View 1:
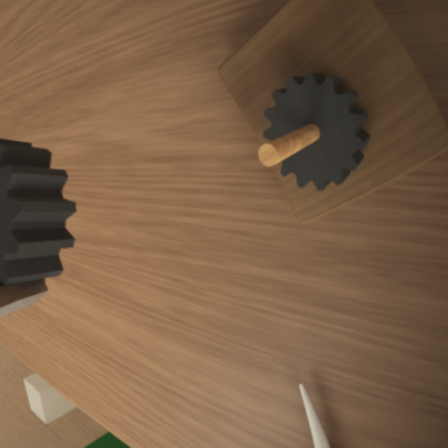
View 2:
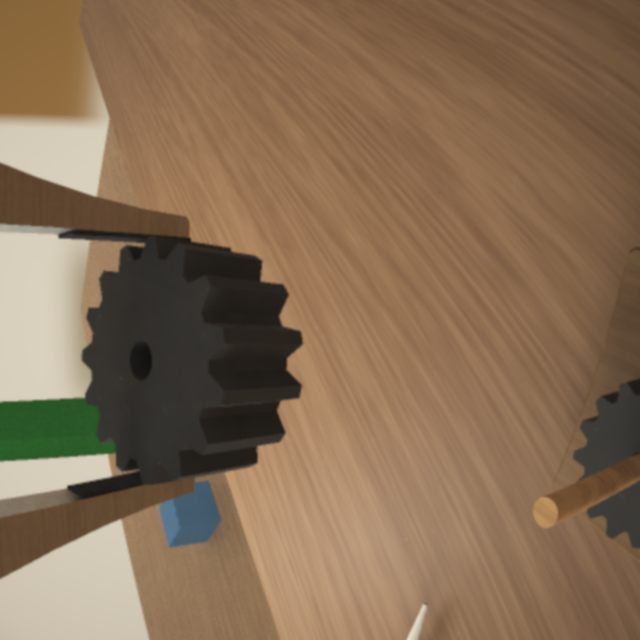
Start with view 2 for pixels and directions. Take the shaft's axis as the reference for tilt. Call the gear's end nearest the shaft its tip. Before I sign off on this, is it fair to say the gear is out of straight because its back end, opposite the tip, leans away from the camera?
No
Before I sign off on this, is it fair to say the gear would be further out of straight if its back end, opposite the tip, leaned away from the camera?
No
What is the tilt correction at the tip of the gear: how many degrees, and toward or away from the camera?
19° toward the camera
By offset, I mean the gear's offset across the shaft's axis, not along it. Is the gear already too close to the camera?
No
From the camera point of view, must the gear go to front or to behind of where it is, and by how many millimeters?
To front, 25 mm
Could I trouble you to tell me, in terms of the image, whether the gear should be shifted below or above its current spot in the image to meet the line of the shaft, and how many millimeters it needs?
Below, 37 mm
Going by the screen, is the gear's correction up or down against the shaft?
The correction is down on the screen.
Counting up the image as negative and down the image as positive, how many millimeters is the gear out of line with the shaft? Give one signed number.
-37 mm
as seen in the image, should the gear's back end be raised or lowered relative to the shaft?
it should be raised.
